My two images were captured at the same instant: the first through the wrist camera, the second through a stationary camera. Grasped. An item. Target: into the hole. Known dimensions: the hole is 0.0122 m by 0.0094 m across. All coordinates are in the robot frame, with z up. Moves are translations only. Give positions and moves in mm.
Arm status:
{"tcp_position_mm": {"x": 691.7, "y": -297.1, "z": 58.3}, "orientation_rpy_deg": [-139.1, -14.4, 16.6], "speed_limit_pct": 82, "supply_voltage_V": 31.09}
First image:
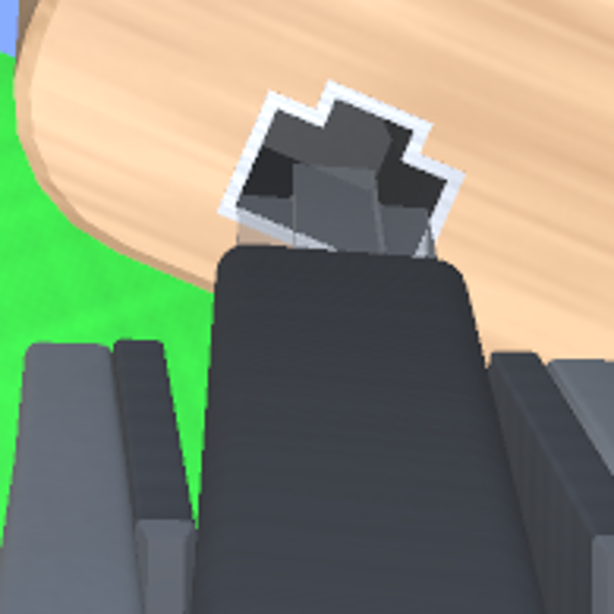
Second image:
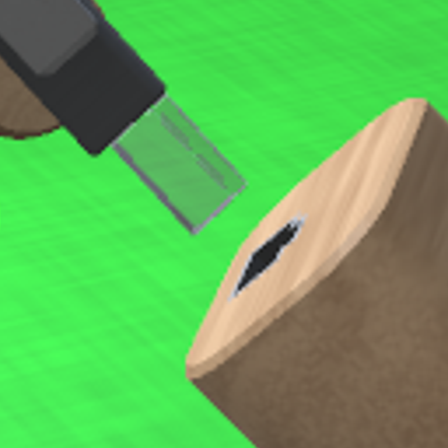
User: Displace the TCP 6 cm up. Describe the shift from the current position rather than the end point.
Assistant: {"x": 0.0, "y": 0.0, "z": 60.0}

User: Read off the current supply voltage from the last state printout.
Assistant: 31.09 V
